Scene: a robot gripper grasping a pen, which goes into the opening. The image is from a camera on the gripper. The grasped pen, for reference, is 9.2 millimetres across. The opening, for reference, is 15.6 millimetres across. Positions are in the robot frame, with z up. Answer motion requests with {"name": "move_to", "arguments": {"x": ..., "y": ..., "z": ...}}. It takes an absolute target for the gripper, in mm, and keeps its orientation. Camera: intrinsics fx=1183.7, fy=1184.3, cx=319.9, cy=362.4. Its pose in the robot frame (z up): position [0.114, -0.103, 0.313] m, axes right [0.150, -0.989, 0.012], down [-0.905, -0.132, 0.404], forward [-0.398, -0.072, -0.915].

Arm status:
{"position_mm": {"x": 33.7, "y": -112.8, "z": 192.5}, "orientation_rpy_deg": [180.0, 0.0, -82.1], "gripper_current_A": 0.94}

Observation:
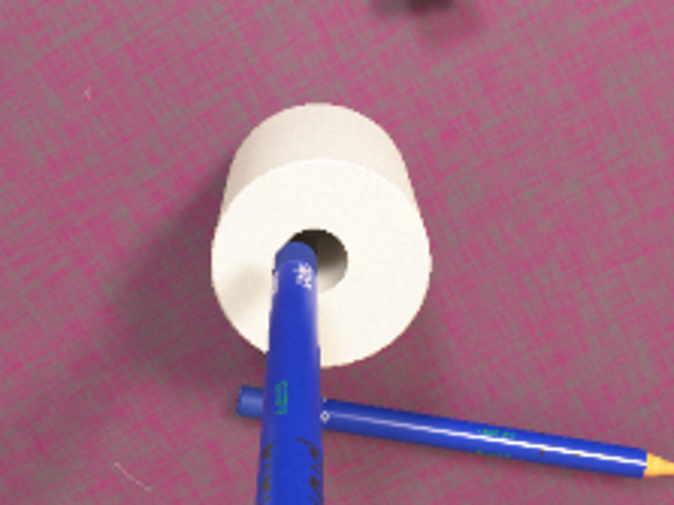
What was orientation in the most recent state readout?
[180.0, 0.0, -82.1]
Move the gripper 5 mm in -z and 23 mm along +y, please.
{"name": "move_to", "arguments": {"x": 33.7, "y": -89.8, "z": 187.5}}
